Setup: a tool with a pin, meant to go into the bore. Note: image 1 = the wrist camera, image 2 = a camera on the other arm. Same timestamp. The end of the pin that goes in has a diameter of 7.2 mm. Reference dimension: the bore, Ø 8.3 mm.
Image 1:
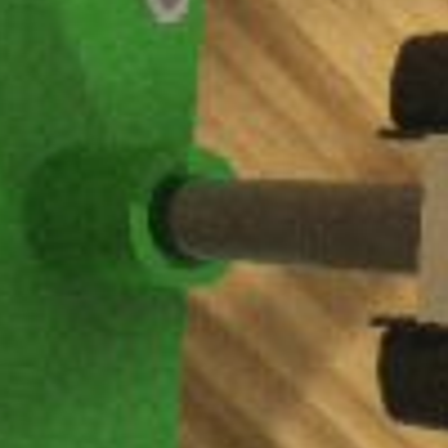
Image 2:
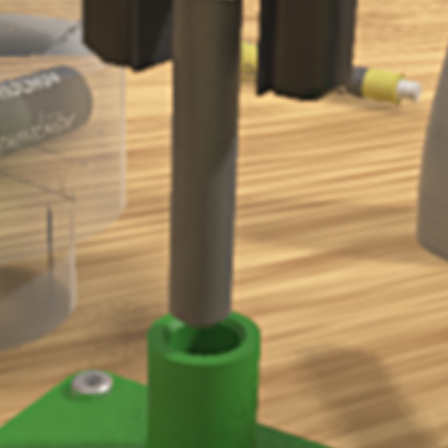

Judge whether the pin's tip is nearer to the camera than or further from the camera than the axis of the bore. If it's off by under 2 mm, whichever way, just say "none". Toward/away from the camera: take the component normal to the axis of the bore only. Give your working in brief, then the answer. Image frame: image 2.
Image 2: tip at (200, 316), bore at (204, 334)
Image 1: tip at (195, 218), bore at (189, 216)
Let g be the gap along the axis, d the offset away from image 2's camera, and s the offset to the right in image 2
s ≈ -0.6 mm
In image 2 it looks 1.9 mm out along the axis: 0.87 g + 0.5 d = 1.9
In image 1 it looks 0.1 mm across the axis (down is positive): -0.5 d + 0.87 s = 0.1
Solving: g = 2.9 mm, d = -1.2 mm
Answer: none
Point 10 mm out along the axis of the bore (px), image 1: (254, 219)
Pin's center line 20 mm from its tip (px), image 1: (334, 224)
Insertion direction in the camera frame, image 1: [-0.51, -0.01, 0.86]
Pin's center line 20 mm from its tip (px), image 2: (204, 150)
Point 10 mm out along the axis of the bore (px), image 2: (207, 255)
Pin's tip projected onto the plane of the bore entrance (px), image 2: (199, 339)
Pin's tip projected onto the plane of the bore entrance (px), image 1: (177, 217)

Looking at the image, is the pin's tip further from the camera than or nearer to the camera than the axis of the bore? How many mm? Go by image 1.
1.4 mm nearer
